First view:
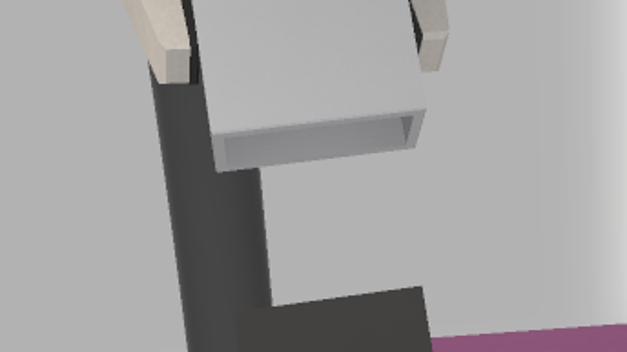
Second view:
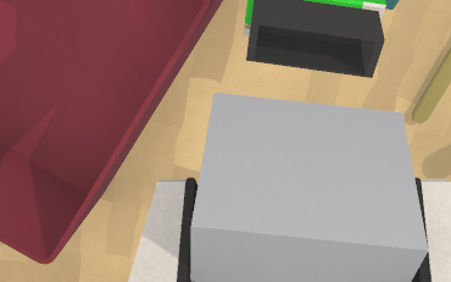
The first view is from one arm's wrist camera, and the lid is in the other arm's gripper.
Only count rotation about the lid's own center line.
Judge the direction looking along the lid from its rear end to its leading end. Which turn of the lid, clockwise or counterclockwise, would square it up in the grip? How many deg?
counterclockwise, 8.6°
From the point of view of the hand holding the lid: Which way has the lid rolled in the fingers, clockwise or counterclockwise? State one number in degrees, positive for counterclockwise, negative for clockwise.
-8.6
